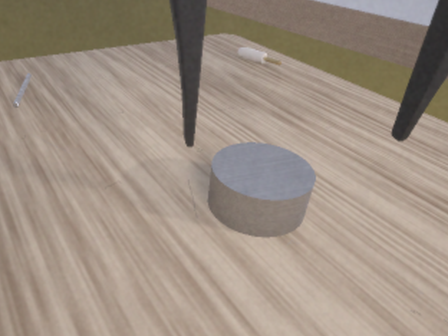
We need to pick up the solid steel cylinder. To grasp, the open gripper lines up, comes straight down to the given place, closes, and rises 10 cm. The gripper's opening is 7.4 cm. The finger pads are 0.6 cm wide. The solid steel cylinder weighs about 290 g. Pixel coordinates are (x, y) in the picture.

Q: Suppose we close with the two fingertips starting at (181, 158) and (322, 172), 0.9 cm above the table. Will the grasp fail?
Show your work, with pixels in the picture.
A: Way in: clear.
The fingers overlap it by 1.3 cm from their tips.
They only catch its edge, so the first finger pushes it aside.
Answer: Yes.
